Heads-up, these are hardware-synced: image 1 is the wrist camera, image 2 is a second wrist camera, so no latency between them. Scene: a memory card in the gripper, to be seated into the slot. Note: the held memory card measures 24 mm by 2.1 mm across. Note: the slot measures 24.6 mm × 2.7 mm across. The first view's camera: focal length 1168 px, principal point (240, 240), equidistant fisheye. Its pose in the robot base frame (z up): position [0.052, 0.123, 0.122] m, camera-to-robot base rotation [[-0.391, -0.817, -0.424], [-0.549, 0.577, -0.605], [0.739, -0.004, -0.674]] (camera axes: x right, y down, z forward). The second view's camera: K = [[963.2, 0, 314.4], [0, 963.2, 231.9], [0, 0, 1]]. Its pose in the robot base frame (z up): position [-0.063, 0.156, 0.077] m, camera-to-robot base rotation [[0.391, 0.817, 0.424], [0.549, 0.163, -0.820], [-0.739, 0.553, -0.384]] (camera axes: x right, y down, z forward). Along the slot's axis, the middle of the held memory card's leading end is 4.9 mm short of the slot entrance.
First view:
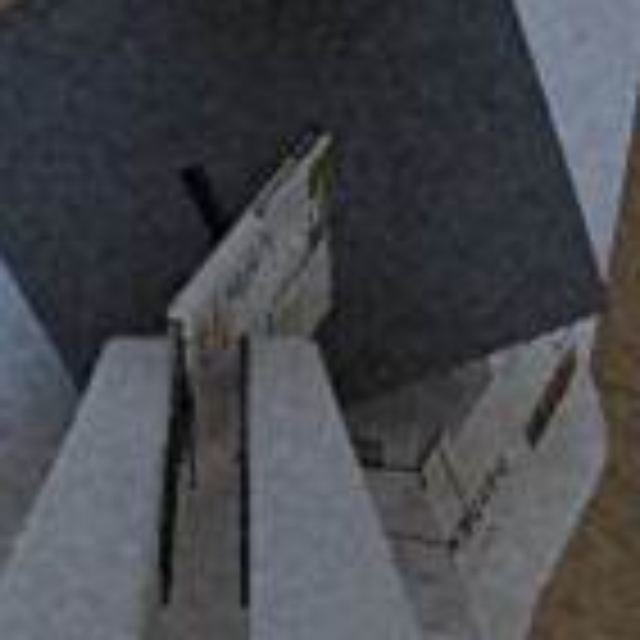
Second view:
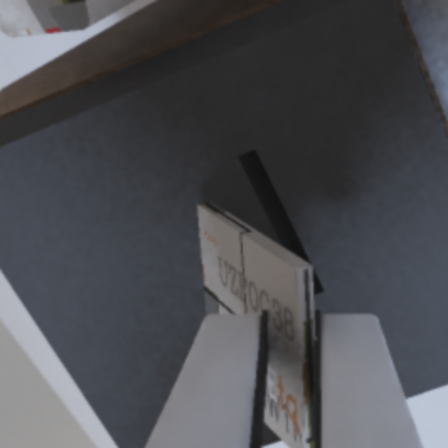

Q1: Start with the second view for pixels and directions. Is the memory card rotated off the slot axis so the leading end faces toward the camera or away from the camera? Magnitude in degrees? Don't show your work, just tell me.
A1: 15° away

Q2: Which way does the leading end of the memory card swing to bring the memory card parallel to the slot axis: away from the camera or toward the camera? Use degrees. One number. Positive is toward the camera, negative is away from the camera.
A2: 15

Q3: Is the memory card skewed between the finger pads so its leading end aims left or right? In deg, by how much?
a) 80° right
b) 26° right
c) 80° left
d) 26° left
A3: d

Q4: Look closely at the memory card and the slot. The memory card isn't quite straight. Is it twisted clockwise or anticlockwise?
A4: clockwise

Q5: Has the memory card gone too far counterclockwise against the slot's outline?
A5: No

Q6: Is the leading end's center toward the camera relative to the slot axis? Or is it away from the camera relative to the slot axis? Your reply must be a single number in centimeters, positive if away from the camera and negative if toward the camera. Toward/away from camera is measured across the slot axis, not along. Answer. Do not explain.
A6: 0.8

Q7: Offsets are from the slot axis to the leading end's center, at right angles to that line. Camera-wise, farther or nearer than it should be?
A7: Farther

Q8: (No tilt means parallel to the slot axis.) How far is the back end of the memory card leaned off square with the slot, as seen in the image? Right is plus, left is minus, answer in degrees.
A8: 24°

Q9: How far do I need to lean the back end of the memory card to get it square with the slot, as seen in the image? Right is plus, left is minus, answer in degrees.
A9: -24°

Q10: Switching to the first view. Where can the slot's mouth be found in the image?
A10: (232, 254)

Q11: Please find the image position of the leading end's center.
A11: (321, 221)

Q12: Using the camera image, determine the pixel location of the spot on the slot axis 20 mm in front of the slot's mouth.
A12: (230, 344)

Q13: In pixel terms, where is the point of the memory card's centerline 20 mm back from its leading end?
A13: (243, 331)

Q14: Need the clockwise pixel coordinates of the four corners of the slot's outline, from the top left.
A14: (178, 171), (200, 162), (281, 331), (261, 338)

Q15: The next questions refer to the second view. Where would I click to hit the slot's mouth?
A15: (282, 226)

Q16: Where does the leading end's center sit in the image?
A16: (210, 285)

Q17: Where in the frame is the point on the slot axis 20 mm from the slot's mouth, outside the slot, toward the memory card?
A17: (277, 299)

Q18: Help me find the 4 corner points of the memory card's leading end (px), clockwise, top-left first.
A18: (196, 204), (211, 201), (223, 361), (209, 364)

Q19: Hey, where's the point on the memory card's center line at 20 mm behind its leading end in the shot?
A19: (266, 332)

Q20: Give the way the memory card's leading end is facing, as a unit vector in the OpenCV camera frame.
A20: [-0.44, -0.25, 0.86]

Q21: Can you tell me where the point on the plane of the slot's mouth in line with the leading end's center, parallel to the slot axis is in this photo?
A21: (213, 267)

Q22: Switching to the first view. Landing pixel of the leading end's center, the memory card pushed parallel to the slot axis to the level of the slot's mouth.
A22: (319, 202)

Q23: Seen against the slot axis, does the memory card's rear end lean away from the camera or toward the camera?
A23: away

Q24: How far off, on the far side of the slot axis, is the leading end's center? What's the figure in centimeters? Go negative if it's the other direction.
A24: -0.6

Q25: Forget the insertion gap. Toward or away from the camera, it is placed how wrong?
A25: Too much toward the camera
